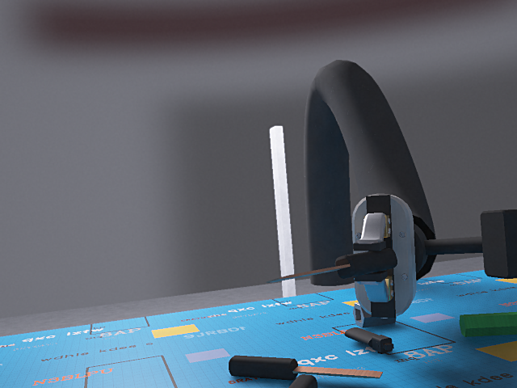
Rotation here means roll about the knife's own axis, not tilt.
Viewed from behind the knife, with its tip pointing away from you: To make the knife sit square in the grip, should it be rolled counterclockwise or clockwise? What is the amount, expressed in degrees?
15.4 degrees counterclockwise
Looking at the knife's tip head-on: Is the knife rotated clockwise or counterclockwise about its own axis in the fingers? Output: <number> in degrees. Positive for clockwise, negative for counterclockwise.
-15.4
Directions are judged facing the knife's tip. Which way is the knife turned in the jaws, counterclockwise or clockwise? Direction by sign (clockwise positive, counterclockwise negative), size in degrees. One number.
-15.4
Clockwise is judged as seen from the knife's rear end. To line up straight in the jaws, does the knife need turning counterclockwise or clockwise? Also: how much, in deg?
15.4 degrees counterclockwise
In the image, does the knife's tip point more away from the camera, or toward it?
toward
